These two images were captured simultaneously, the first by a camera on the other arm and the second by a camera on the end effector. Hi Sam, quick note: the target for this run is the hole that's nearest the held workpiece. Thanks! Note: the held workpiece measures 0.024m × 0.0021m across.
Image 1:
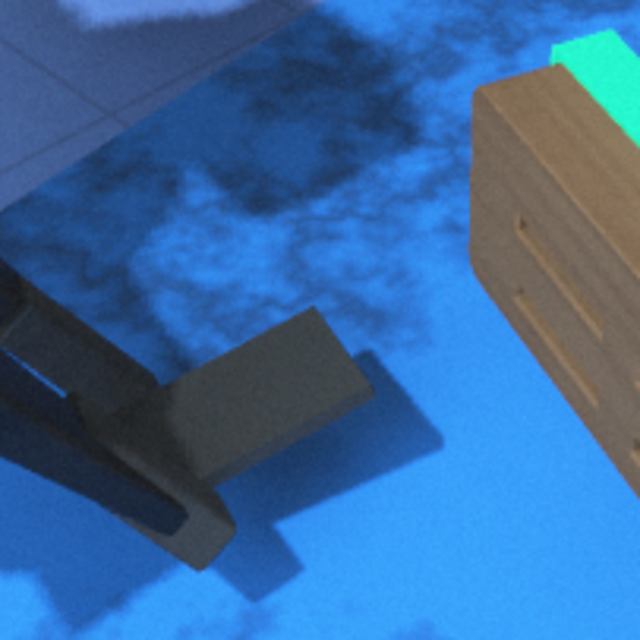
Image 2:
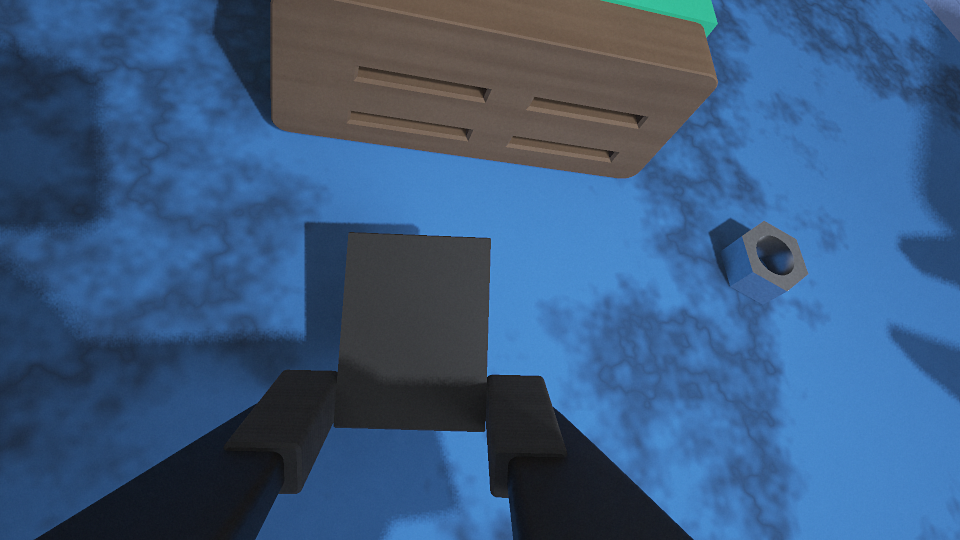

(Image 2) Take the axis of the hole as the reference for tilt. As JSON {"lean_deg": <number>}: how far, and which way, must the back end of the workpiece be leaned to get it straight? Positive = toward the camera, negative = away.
{"lean_deg": 14}

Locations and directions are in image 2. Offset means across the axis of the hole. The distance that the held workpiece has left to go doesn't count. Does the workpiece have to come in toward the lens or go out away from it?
in

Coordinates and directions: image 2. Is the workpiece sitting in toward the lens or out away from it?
out

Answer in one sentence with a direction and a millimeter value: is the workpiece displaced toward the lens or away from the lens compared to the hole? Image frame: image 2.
It is displaced 1 mm away from the lens.

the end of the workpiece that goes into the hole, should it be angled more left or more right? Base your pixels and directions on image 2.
left

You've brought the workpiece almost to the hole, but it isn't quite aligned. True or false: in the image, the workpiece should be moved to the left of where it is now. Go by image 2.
False

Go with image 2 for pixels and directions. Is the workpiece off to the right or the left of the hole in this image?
The left

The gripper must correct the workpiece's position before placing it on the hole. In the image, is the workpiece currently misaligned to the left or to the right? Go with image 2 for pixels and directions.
To the left
